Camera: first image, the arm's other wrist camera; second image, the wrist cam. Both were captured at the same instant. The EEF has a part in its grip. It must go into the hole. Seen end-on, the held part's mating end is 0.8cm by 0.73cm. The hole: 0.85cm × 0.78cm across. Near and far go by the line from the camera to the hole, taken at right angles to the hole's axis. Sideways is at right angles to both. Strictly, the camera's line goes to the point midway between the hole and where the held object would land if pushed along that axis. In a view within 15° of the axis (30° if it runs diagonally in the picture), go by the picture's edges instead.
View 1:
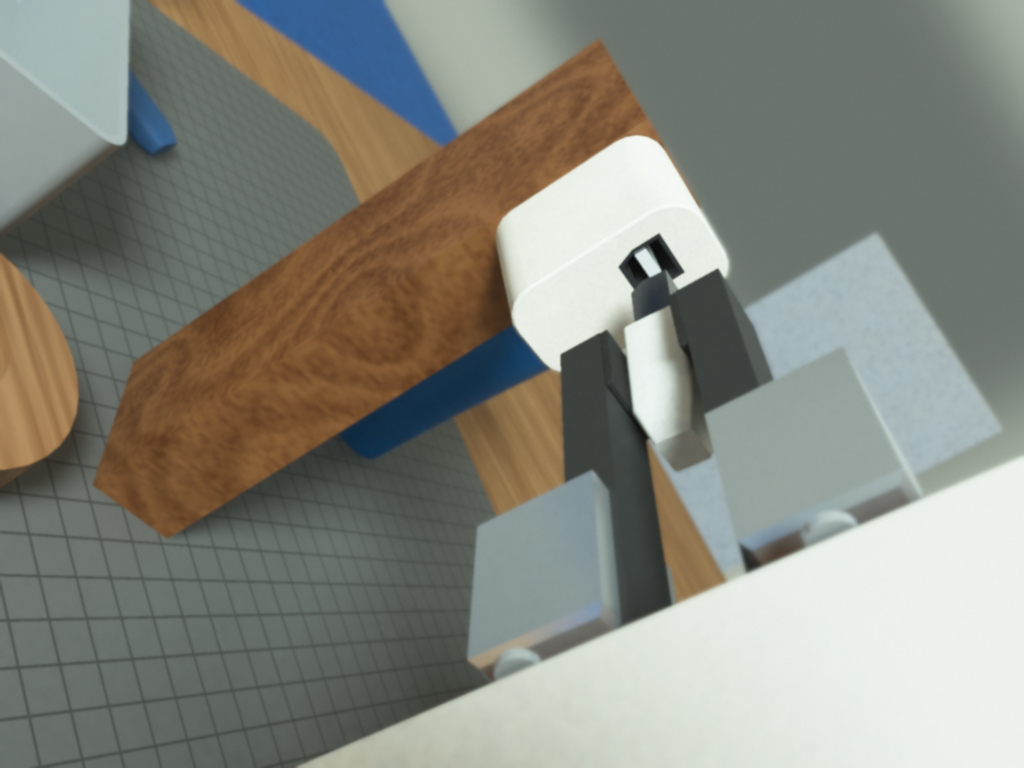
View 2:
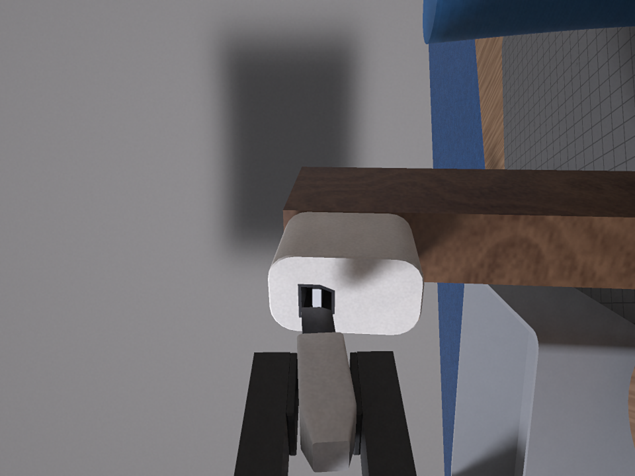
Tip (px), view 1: (657,294)
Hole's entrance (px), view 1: (649,266)
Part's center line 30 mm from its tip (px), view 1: (677,412)
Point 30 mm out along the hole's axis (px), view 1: (694,364)
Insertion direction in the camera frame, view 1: [-0.12, -0.60, 0.79]
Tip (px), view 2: (316,320)
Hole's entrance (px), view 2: (316,301)
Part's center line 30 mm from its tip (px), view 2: (327,418)
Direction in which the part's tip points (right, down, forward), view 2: [-0.06, -0.42, 0.91]
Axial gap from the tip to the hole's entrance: 8.4 mm
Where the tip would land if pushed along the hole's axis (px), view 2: (319,301)
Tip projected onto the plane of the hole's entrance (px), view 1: (646,269)

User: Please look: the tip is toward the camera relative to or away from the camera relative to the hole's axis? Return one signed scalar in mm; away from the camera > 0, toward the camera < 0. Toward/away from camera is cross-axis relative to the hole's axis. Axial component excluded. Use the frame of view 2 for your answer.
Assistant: -0.2

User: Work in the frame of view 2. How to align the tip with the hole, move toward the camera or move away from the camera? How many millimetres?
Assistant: Away, 0.2 mm

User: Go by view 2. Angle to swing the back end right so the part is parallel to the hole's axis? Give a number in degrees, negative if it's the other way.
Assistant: -8

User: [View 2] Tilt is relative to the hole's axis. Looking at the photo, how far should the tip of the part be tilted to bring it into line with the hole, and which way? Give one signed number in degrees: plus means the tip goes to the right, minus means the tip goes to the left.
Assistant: 8°

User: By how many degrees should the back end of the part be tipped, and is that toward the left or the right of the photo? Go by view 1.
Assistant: 8°, toward the right.

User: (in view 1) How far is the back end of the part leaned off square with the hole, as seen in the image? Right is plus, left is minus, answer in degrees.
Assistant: -8°
